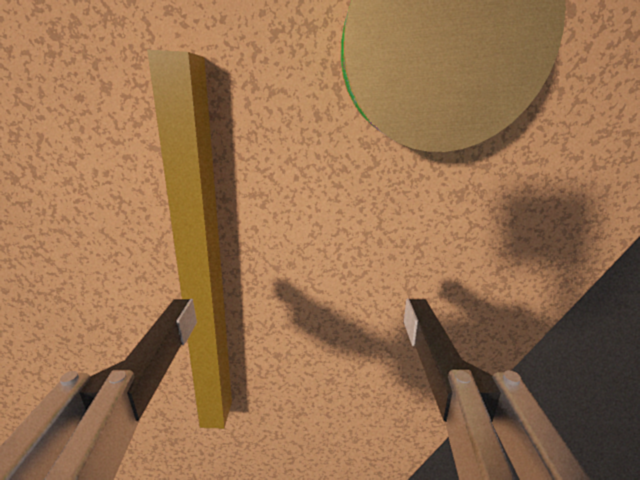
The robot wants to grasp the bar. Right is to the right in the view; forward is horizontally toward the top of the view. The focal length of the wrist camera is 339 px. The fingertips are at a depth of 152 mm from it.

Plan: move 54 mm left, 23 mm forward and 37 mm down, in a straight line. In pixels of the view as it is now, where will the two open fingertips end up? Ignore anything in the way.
(108, 232) and (289, 231)

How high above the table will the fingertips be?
25 mm

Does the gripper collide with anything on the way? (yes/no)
no

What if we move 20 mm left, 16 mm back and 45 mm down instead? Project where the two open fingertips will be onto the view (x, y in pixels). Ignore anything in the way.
(190, 288) and (350, 287)

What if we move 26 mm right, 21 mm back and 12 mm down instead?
(260, 331) and (447, 331)

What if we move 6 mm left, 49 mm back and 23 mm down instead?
(210, 358) and (375, 358)

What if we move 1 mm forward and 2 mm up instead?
(193, 310) and (406, 310)

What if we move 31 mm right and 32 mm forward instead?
(258, 245) and (488, 244)

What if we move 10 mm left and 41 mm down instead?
(201, 267) and (369, 266)

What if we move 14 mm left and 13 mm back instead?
(169, 334) and (372, 333)

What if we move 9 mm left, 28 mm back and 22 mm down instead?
(199, 330) and (374, 330)
